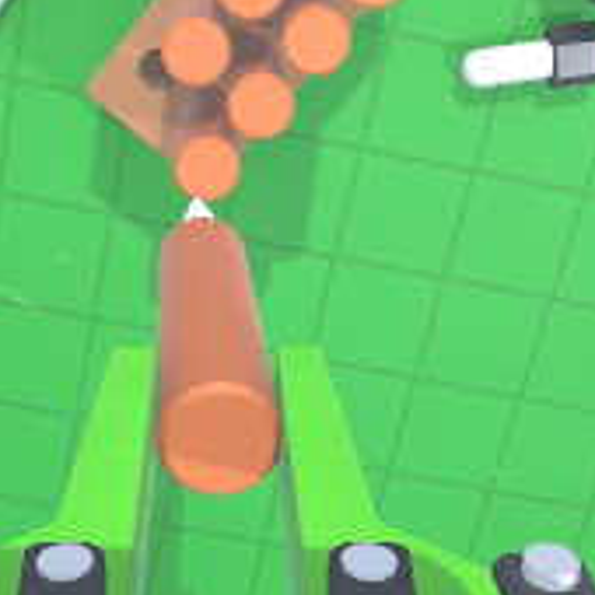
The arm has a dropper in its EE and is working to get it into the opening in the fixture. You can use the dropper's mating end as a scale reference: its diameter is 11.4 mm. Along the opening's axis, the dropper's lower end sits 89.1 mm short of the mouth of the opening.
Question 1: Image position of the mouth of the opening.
(159, 69)
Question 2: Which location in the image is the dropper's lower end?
(197, 203)
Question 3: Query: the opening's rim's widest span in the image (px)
43
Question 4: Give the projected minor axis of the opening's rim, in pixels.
42
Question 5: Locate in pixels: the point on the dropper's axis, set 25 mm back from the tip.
(200, 240)
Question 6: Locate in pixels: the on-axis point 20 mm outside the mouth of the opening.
(155, 81)
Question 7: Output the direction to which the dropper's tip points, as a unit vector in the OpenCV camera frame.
[-0.04, -0.33, 0.94]
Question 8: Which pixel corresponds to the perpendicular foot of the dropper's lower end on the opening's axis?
(134, 137)
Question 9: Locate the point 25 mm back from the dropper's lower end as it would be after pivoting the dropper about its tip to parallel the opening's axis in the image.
(193, 240)
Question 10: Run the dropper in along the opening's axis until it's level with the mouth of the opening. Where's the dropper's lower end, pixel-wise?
(204, 118)
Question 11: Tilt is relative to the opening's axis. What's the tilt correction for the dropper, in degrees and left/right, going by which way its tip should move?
3° right
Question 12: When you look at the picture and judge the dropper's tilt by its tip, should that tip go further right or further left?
The tip should go further right.
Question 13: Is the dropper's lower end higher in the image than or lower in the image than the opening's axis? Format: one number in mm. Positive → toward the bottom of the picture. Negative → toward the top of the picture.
13.9
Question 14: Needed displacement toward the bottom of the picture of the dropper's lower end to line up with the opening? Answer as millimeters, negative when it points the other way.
-13.9
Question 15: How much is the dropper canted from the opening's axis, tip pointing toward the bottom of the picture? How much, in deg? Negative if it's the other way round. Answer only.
0
